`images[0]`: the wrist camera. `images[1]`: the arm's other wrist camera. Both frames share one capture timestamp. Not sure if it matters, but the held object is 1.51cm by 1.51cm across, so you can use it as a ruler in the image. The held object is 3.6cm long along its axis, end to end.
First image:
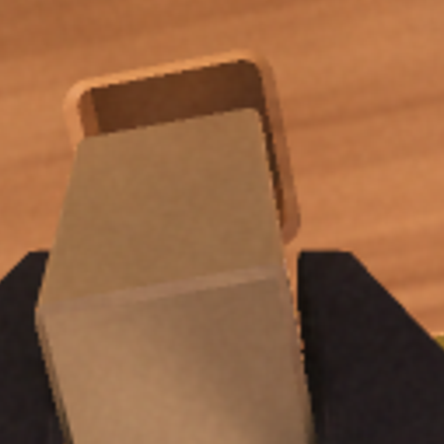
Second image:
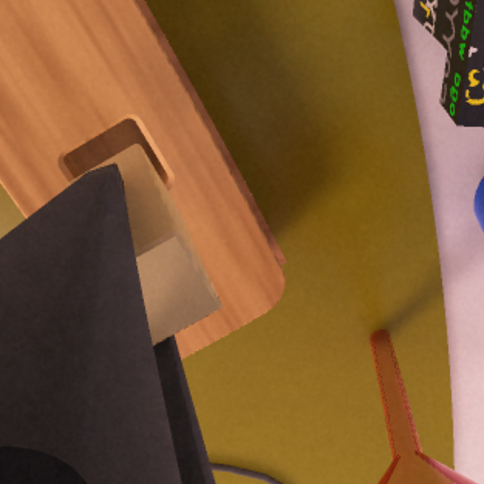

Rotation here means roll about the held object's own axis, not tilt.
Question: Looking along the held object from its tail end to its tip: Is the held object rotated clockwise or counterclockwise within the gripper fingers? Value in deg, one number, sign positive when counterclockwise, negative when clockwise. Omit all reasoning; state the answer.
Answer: 10.7
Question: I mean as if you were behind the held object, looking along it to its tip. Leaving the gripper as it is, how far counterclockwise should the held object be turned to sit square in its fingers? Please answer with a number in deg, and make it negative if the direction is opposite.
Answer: -10.7
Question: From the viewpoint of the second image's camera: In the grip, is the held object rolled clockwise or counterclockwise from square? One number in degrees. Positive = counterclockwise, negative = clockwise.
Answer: 10.7
